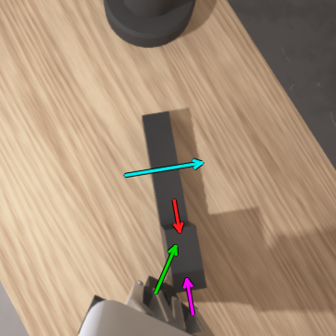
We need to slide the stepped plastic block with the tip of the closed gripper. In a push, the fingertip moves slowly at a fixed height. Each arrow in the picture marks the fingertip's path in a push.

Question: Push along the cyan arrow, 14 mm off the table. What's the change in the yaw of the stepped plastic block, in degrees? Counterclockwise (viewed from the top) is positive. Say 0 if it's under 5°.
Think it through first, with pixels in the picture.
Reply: The push goes from [125, 175] to [201, 162].
In the picture, it goes mostly right.
The center of mass is at [173, 214].
The push's line passes above the center of mass.
Pushing right, above the center of mass, turns it clockwise.
Answer: -42
